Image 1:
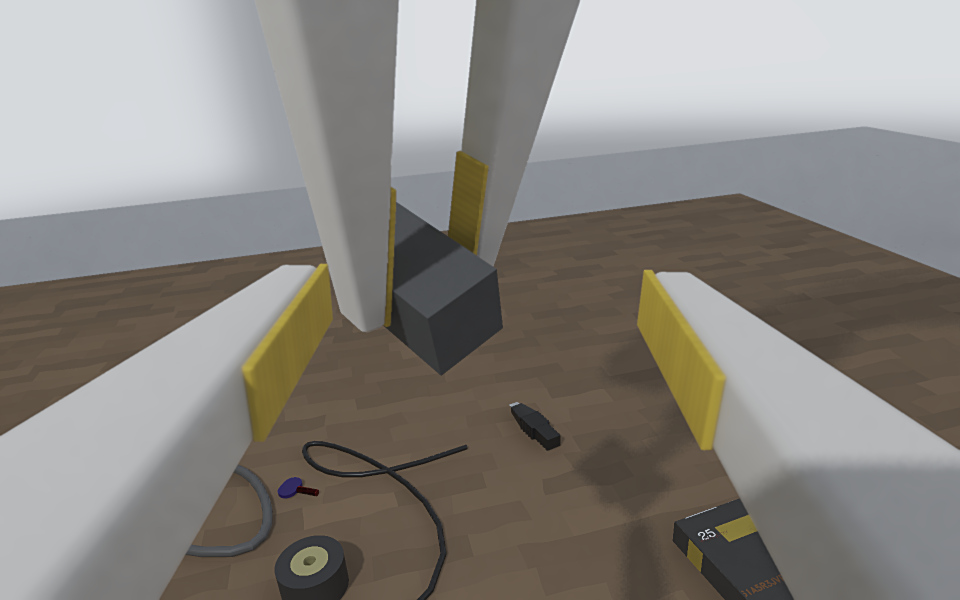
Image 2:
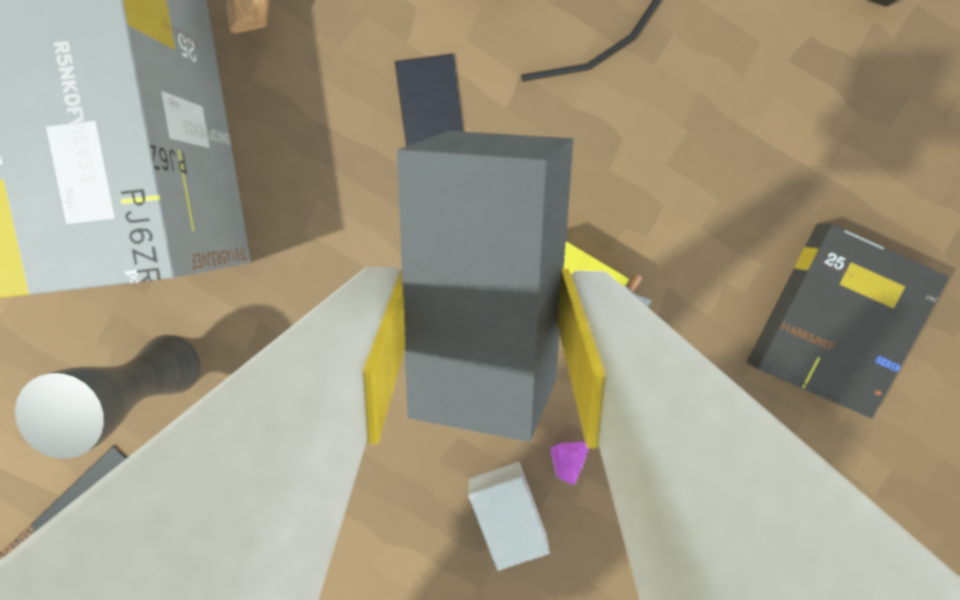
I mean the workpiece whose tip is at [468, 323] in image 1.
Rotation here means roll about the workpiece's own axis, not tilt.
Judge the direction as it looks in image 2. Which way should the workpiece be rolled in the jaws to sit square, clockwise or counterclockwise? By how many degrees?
Counterclockwise, 17°
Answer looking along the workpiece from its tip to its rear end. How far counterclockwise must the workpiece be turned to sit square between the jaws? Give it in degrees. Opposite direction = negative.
-17
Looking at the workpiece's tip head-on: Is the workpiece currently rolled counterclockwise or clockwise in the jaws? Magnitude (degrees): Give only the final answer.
Counterclockwise, 17°
